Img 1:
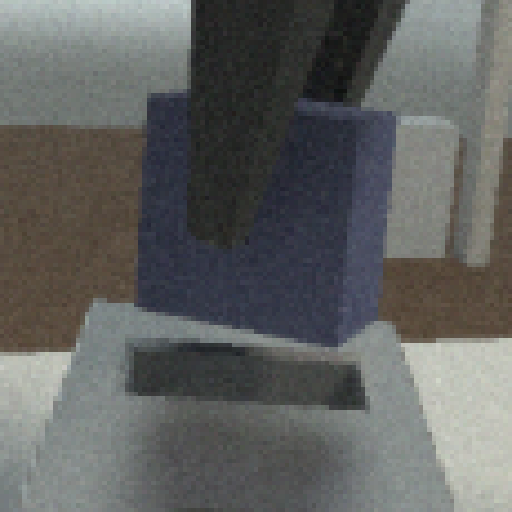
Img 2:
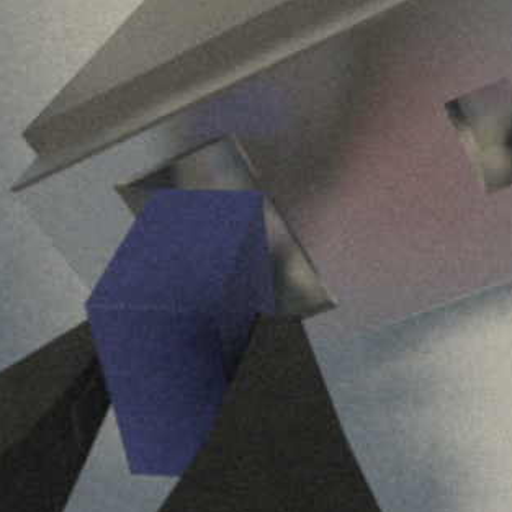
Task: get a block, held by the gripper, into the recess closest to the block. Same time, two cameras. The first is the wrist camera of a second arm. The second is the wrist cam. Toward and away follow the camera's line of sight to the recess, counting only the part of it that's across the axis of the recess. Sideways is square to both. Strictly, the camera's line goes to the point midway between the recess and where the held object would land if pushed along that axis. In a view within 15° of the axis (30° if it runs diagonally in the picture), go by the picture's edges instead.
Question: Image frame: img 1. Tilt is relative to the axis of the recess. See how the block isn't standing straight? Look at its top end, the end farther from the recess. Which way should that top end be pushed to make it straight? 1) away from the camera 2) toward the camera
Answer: 2

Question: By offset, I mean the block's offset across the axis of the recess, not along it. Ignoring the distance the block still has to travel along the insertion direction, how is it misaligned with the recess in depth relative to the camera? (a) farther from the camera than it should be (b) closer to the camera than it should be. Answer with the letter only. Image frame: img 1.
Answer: b

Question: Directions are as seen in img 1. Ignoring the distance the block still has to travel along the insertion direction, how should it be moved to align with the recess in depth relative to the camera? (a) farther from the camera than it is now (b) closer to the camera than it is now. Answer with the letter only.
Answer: a

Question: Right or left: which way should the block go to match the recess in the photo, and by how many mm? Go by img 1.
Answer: Left, 1 mm
